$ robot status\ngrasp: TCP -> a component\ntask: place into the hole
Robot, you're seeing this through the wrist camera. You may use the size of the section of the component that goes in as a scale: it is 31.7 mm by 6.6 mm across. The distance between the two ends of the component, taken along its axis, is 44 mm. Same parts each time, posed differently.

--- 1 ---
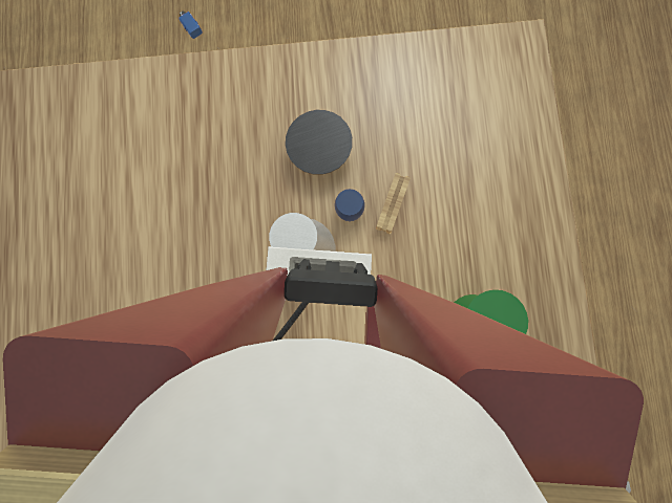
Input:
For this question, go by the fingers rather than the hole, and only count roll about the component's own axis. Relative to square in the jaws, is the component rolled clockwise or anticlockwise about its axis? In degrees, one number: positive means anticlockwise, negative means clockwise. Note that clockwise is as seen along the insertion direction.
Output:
0

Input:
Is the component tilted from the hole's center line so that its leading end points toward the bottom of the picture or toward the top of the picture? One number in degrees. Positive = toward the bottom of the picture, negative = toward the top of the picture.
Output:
-18

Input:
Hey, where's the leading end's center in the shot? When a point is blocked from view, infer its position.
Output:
(332, 267)

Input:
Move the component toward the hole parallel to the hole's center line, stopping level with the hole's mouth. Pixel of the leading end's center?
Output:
(332, 269)

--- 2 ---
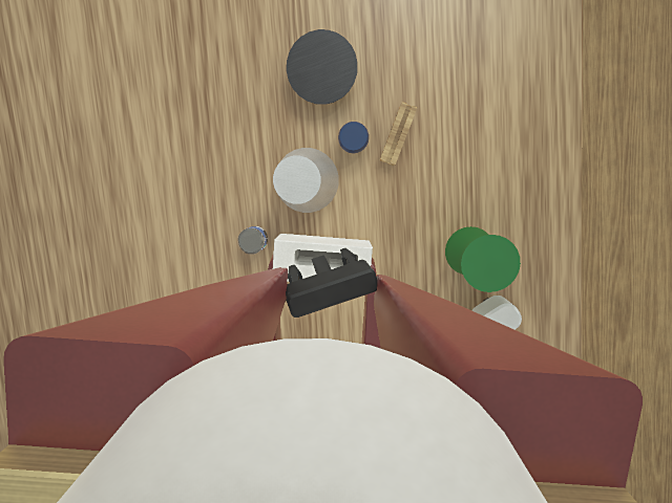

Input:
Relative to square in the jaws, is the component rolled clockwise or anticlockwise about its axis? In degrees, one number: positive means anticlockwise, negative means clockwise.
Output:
21

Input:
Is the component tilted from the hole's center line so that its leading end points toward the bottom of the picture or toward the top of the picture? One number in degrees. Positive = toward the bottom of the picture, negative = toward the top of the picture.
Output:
-6

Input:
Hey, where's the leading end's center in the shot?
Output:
(319, 263)

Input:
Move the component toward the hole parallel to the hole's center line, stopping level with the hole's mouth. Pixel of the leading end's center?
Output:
(321, 255)

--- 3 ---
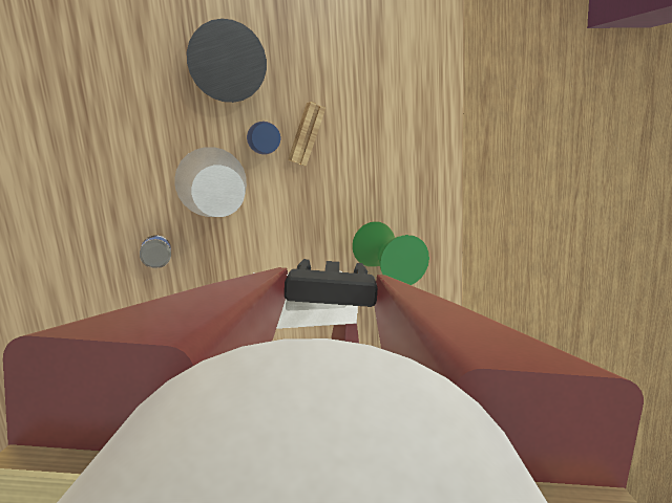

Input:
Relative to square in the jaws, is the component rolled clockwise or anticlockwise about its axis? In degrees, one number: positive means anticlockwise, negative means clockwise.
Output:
0

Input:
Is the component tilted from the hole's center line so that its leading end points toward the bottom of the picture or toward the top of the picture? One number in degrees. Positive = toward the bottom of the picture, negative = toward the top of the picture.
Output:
4

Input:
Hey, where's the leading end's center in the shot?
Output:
(332, 267)

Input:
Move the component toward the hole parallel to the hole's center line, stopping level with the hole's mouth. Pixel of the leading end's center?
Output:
(321, 259)

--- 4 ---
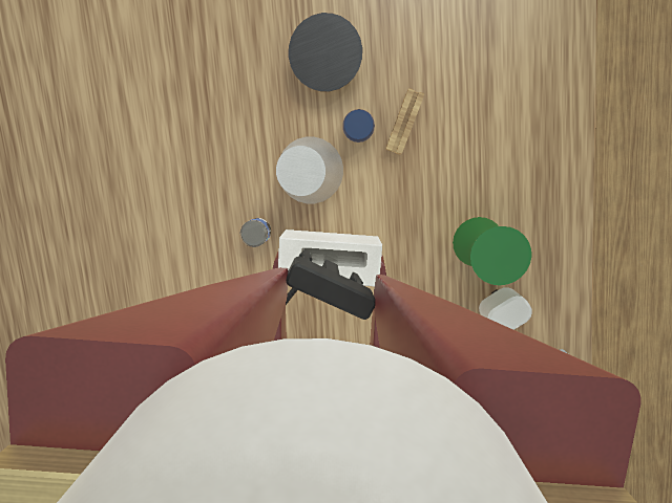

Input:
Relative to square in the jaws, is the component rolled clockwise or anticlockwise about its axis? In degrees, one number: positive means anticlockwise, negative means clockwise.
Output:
-22

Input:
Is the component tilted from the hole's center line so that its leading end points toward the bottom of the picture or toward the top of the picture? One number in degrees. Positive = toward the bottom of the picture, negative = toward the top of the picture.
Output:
0

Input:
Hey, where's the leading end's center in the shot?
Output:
(328, 267)

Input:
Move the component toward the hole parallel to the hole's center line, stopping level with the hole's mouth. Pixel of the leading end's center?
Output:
(329, 262)
